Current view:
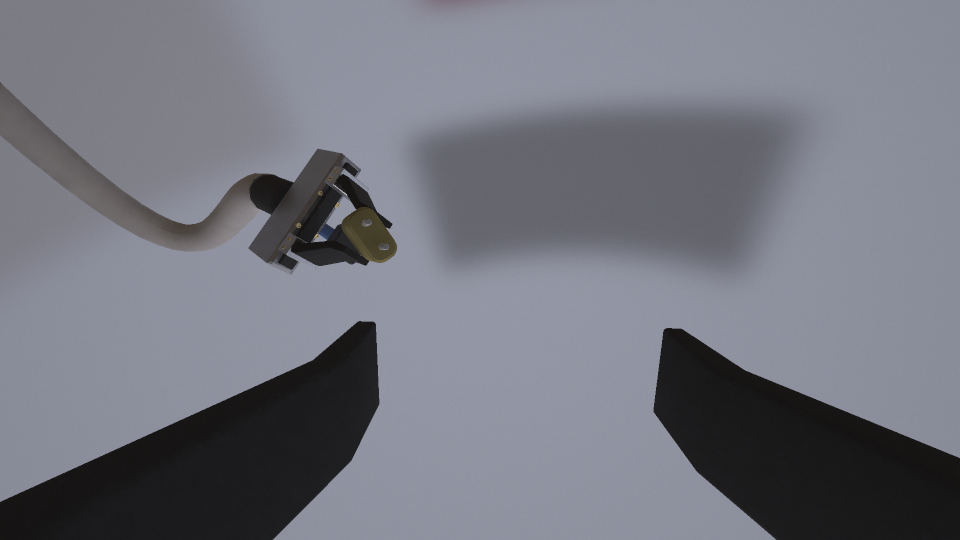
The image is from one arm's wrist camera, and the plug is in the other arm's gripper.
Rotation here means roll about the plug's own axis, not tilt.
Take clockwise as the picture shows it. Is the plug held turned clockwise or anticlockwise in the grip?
Clockwise
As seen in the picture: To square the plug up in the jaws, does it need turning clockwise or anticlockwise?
Anticlockwise
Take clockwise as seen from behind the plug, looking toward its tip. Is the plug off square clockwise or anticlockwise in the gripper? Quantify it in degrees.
Anticlockwise, 22.7 degrees
